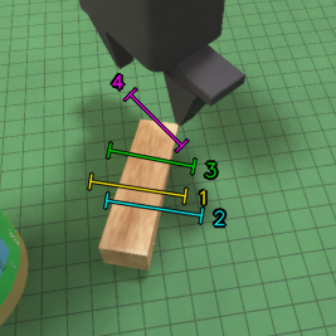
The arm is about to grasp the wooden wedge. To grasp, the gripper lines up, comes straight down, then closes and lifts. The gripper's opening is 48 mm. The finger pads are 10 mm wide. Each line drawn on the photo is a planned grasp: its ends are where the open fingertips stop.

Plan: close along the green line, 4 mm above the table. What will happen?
It's held firmly, and lifts cleanly.
